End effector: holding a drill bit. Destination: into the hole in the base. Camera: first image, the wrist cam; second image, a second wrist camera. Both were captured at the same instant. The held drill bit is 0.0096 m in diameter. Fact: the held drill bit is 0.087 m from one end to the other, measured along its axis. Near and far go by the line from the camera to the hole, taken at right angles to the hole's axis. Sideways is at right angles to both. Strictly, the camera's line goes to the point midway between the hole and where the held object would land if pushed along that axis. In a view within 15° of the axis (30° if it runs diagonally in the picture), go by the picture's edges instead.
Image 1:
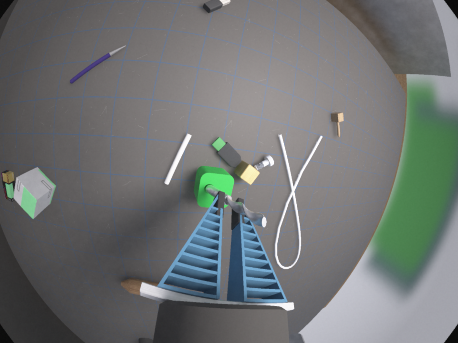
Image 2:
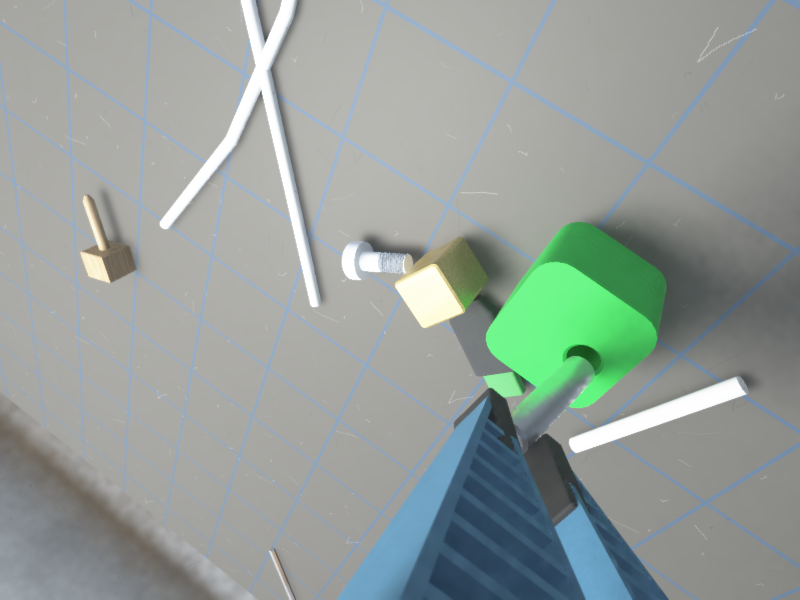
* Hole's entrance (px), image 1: (209, 188)
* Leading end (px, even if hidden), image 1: (209, 188)
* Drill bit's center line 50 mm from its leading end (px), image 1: (234, 204)
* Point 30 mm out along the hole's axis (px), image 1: (215, 200)
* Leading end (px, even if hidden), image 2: (580, 369)
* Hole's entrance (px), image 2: (582, 360)
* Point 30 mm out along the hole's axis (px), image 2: (559, 425)
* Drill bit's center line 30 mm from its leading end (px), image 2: (528, 421)
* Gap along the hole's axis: 2.4 mm
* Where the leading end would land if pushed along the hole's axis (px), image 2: (582, 364)
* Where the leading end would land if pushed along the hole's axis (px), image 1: (208, 187)
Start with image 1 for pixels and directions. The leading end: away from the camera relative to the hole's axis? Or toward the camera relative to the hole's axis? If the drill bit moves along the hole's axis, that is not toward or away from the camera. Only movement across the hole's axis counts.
Toward
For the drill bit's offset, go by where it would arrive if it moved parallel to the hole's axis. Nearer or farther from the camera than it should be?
nearer
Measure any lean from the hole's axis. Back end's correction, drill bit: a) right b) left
b
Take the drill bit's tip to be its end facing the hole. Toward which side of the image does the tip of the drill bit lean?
Left
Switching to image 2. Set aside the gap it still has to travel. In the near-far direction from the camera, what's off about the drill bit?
It's too far from the camera.
